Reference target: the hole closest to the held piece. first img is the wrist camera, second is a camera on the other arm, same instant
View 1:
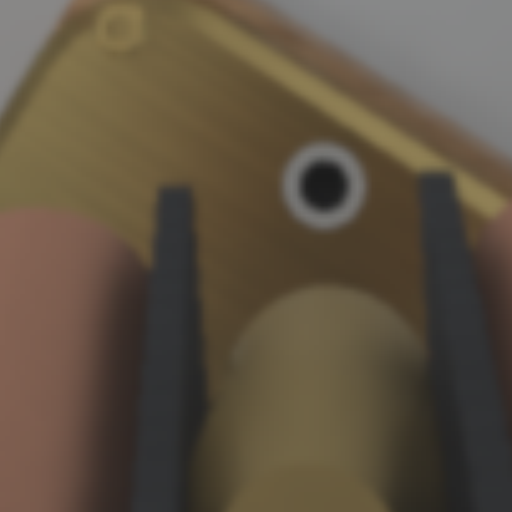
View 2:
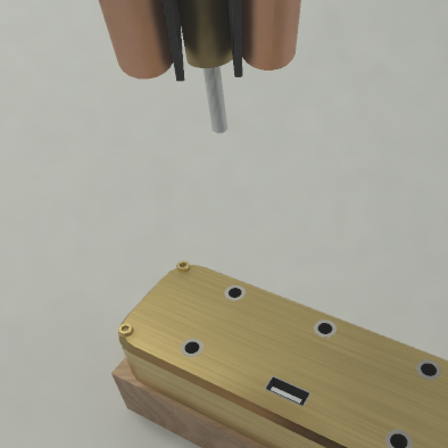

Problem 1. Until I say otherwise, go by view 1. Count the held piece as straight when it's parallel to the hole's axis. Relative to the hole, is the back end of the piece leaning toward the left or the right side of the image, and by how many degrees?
Toward the left side, 1.7 degrees
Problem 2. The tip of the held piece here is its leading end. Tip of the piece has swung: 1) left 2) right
2
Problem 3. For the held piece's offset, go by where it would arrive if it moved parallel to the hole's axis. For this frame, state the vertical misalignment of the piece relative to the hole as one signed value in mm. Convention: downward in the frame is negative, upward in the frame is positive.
-1.1 mm
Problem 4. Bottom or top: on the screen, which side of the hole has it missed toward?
bottom
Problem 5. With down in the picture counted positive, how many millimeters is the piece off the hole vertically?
1.1 mm
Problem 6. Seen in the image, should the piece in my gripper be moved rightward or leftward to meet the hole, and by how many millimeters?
Leftward, 0.8 mm
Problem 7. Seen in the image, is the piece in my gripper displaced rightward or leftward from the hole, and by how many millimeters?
Rightward, 0.8 mm
